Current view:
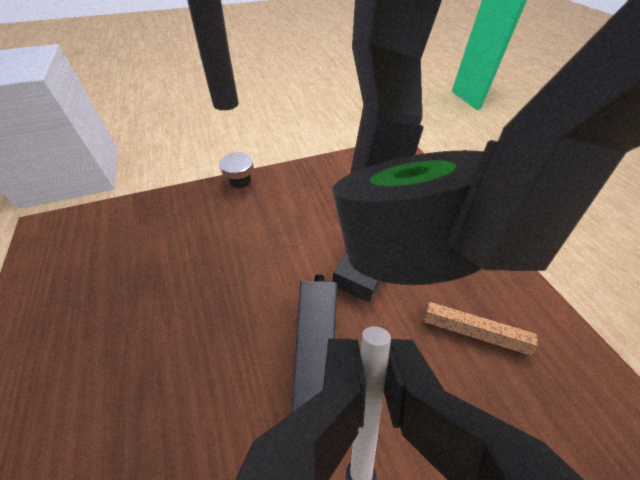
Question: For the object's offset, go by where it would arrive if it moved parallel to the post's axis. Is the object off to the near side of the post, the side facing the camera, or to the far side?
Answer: far
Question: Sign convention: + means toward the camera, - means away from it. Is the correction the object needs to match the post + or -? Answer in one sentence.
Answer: The correction is +.
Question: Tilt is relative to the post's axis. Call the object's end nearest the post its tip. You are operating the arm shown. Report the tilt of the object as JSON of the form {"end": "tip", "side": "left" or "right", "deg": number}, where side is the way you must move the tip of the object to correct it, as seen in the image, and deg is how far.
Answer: {"end": "tip", "side": "left", "deg": 14}
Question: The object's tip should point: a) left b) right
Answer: a
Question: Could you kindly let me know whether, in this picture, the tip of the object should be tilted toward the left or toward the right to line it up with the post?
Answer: The tip should be tilted toward the left.
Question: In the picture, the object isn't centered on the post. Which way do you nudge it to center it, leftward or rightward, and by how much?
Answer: Leftward, 8.0 mm
